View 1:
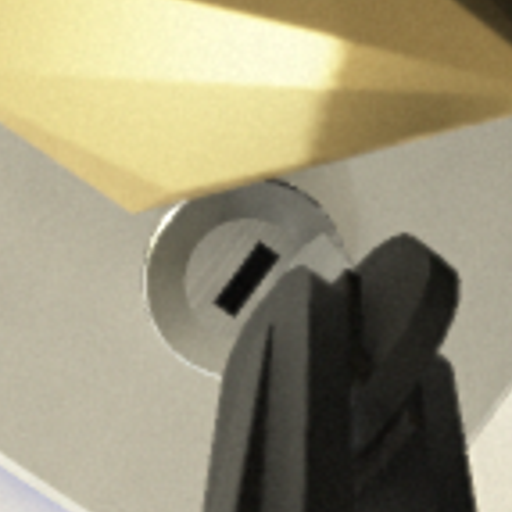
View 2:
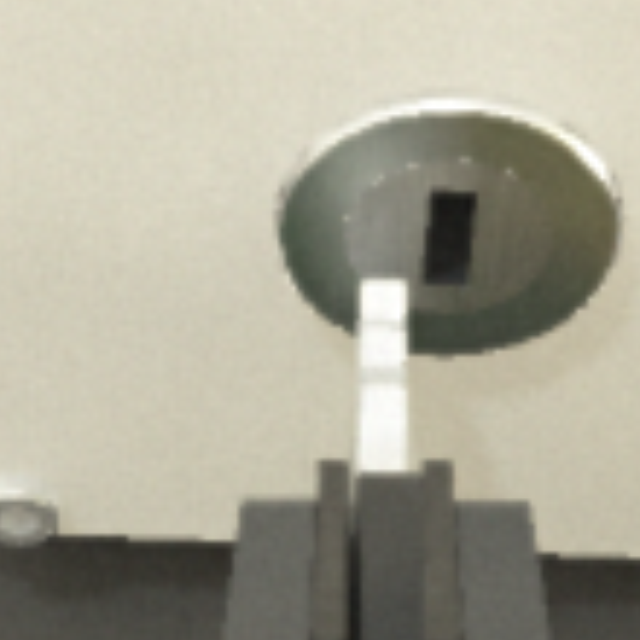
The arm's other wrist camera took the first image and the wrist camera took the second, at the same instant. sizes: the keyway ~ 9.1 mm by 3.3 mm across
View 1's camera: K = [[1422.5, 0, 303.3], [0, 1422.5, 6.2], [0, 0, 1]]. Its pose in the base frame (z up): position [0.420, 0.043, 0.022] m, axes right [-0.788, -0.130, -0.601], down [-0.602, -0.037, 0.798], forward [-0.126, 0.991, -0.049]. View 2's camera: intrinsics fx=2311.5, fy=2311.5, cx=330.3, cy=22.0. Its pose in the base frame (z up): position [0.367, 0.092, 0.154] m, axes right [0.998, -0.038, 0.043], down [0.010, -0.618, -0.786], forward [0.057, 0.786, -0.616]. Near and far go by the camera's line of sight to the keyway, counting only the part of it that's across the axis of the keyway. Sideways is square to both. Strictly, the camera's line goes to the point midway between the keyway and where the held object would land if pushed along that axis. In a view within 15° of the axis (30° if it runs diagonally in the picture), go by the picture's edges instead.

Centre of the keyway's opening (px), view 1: [246, 279]
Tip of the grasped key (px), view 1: [305, 262]
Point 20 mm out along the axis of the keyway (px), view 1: [272, 329]
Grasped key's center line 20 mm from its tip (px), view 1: [338, 310]
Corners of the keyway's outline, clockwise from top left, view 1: [258, 240], [281, 256], [234, 318], [212, 302]
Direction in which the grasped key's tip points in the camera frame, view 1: [-0.17, -0.07, 0.98]
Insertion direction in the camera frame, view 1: [-0.17, -0.07, 0.98]
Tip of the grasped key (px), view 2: [380, 295]
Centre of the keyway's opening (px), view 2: [448, 238]
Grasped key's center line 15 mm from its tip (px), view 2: [380, 457]
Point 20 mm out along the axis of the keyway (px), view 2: [456, 459]
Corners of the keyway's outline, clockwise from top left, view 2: [429, 189], [477, 191], [467, 286], [420, 284]
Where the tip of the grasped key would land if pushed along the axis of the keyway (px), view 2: [380, 293]
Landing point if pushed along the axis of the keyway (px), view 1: [305, 262]

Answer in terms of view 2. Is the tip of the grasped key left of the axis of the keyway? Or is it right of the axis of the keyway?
Left

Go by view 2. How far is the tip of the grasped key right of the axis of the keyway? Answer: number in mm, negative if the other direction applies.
-4.9

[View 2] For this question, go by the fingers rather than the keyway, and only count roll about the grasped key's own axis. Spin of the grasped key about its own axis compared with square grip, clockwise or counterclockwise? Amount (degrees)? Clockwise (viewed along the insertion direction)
3° clockwise

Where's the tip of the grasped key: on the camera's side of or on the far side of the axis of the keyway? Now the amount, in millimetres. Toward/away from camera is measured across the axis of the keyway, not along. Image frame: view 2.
5.3 mm to the far side
